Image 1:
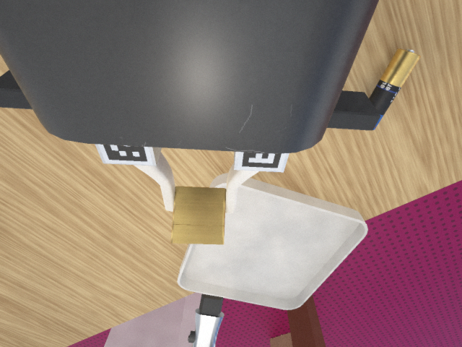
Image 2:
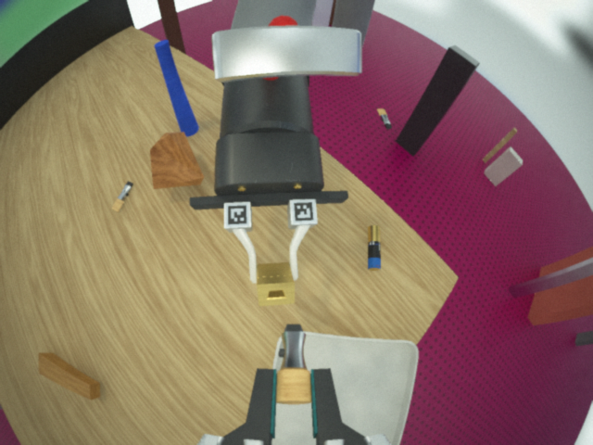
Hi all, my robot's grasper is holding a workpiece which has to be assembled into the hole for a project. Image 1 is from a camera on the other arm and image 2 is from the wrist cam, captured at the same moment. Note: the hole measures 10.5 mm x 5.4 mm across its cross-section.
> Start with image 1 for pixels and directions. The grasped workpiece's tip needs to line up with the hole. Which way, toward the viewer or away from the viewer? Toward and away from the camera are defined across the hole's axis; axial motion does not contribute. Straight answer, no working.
toward
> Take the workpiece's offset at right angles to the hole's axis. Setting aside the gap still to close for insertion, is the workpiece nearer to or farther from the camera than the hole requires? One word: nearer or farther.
farther
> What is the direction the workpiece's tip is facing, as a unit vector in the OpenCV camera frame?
[0.17, -0.97, 0.15]
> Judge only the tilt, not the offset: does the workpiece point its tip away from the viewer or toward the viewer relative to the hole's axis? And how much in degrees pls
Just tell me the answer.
toward, 5°
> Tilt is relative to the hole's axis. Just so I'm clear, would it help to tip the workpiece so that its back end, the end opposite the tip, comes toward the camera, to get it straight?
Yes
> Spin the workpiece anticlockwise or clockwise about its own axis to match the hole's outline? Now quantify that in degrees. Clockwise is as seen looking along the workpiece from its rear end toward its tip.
0°
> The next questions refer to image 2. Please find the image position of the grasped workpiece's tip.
[293, 326]
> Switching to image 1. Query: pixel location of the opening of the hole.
[198, 243]
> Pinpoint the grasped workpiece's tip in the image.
[212, 297]
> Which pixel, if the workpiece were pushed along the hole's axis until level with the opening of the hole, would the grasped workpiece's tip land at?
[215, 243]
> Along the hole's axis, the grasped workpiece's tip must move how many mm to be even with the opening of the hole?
23.3 mm
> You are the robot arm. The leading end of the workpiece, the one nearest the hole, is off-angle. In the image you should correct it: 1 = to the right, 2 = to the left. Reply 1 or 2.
2
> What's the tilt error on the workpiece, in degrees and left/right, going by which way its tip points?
8° right
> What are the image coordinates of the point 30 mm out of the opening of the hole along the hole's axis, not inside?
[194, 317]
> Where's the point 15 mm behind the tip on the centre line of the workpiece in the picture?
[206, 332]
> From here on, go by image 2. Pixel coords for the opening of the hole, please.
[276, 294]
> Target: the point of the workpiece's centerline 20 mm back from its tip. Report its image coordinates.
[293, 357]
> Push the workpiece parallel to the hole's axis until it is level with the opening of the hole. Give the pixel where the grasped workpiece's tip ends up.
[288, 300]
